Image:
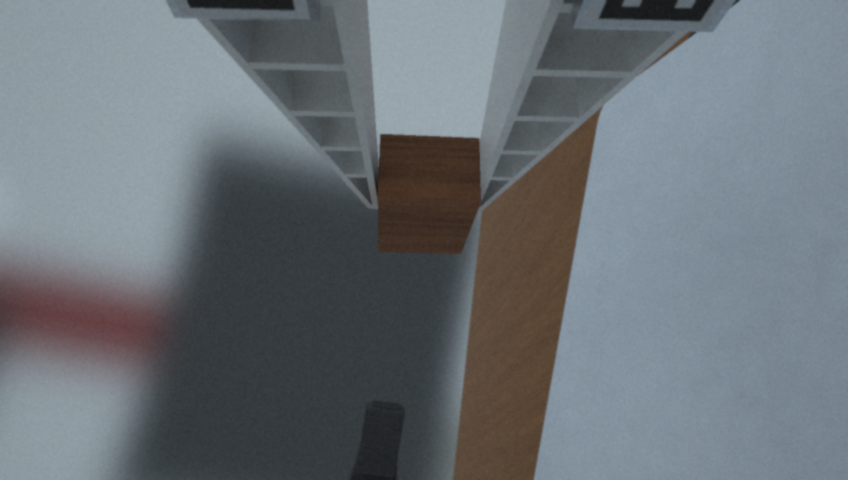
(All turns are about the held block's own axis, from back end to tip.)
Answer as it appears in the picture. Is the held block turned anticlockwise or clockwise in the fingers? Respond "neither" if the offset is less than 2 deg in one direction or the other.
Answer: neither
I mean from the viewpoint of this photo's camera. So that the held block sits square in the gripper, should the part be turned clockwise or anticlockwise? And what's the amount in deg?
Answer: 0 deg
